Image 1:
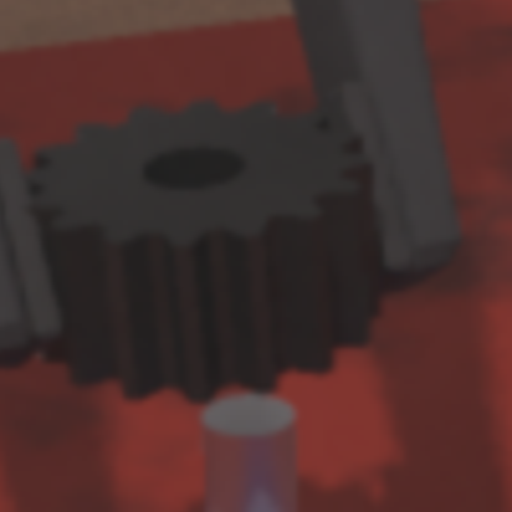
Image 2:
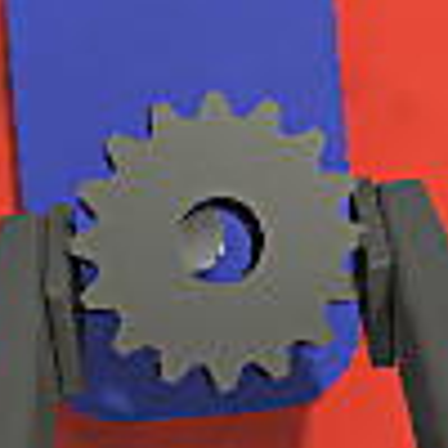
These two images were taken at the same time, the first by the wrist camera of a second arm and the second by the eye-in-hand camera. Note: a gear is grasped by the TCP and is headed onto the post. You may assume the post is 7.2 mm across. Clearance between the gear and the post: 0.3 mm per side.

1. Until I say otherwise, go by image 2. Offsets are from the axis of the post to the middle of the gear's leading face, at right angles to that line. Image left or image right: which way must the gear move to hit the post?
Image left
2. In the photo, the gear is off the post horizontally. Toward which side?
The right side
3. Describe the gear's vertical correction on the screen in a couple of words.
Move it up
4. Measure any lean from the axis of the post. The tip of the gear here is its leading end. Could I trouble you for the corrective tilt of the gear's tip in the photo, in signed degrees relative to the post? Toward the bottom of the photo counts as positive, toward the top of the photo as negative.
-2°
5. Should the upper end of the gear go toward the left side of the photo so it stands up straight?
Yes
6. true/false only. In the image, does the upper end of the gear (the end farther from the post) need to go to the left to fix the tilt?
true
